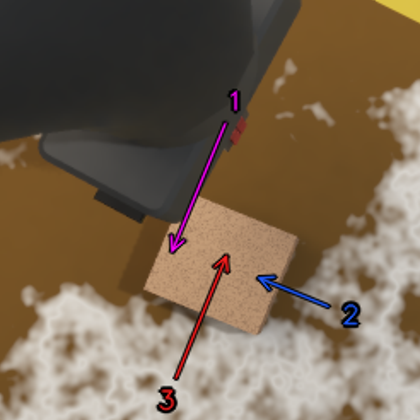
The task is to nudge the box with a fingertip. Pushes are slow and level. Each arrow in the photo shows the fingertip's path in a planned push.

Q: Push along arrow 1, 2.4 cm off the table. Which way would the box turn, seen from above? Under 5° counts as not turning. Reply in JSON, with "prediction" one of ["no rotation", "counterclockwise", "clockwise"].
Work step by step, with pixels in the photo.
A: The push goes from (225, 123) to (172, 250).
In the photo, it goes mostly down.
The center of mass is at (223, 263).
The push's line passes left of the center of mass.
Pushing down, left of the center of mass, turns it counterclockwise.
Answer: {"prediction": "counterclockwise"}
